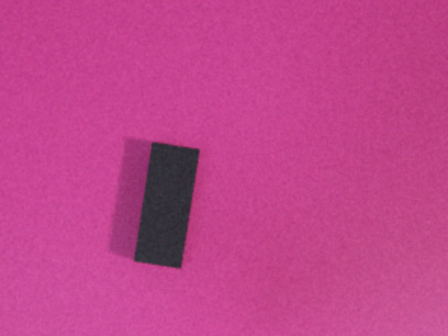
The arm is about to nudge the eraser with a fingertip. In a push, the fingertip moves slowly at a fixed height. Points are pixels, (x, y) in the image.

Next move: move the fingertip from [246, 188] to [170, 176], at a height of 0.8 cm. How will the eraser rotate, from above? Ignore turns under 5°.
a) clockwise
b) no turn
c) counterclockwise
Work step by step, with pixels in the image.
In the image, it goes mostly left.
The center of mass is at [166, 206].
The push's line passes above the center of mass.
Pushing left, above the center of mass, turns it counterclockwise.
Answer: c
